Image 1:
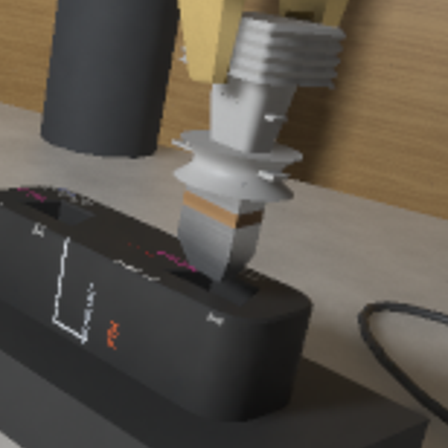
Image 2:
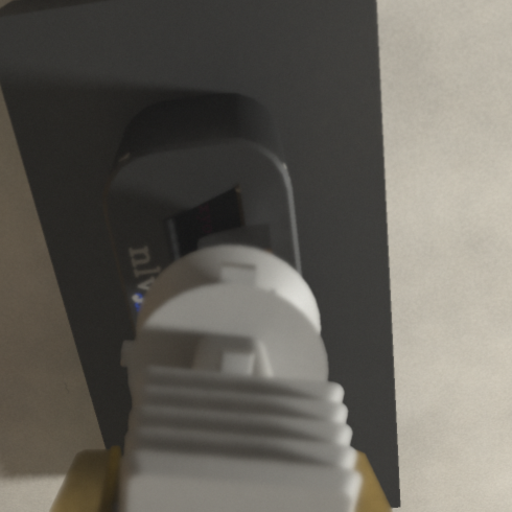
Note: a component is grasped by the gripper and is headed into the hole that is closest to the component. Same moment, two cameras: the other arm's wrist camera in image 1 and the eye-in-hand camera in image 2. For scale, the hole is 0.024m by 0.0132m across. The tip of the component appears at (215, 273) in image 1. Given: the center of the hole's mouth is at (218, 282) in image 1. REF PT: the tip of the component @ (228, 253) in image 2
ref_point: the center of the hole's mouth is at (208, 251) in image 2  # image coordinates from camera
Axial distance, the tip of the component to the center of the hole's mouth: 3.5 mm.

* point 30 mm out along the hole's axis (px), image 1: (242, 168)
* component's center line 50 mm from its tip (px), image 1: (254, 71)
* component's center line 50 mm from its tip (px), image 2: (226, 482)
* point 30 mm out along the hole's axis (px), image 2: (206, 354)
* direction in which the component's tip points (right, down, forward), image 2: [0.02, -0.45, 0.89]
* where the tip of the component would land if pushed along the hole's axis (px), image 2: (228, 243)
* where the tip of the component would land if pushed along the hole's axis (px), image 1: (212, 286)
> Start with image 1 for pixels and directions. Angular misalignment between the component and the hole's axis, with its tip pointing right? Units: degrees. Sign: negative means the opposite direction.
0
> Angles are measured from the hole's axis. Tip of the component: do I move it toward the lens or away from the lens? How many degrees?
Away from the lens, 2°
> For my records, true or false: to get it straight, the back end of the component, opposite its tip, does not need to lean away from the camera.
True
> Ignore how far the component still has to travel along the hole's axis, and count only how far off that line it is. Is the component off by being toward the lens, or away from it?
Toward the lens, 4 mm.
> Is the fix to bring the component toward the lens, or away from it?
Away from the lens, 4 mm.
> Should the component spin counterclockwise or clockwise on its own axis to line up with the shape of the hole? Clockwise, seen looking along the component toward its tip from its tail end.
counterclockwise
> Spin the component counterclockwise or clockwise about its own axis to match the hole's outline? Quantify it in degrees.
counterclockwise, 14°
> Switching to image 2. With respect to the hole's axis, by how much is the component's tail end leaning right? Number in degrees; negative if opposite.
-1
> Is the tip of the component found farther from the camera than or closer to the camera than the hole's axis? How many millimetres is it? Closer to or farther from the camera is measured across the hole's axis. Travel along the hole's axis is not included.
closer, 2 mm
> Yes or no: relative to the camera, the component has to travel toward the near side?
No
